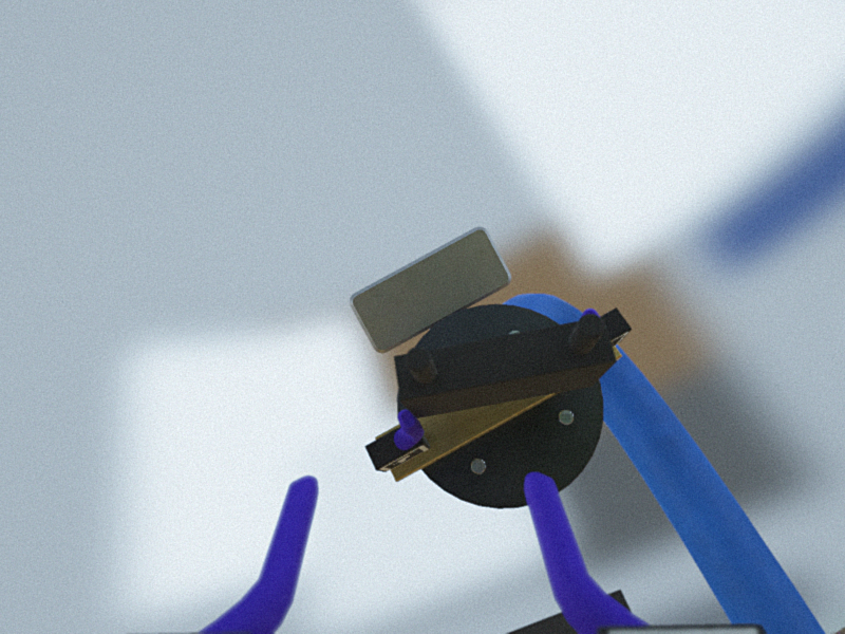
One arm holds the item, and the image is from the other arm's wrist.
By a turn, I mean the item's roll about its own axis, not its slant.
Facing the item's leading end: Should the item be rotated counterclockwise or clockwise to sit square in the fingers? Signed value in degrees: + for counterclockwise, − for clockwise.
18
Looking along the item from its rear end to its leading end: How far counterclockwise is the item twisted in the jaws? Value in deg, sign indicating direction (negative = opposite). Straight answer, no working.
18
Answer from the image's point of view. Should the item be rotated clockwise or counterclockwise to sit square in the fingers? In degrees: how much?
18° counterclockwise
